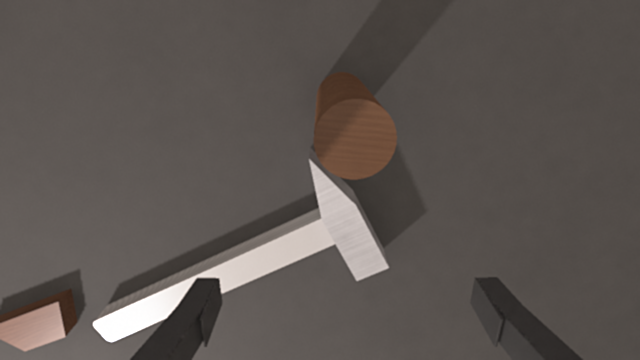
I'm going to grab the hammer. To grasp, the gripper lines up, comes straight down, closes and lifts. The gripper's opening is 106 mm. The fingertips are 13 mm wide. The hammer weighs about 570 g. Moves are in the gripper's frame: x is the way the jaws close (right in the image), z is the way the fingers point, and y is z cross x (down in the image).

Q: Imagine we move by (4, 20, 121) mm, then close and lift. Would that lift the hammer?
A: Yes

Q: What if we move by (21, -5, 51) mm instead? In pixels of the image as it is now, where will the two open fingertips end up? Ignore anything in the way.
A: (282, 221) and (477, 221)

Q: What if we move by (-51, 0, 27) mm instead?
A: (132, 255) and (347, 254)

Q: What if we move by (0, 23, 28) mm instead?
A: (239, 291) and (445, 291)

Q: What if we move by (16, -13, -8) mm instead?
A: (252, 278) and (525, 277)

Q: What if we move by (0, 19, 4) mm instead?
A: (227, 318) and (462, 318)

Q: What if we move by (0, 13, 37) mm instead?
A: (241, 264) and (441, 264)

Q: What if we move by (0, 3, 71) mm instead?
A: (251, 218) and (426, 218)

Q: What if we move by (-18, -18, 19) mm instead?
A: (187, 230) and (422, 230)
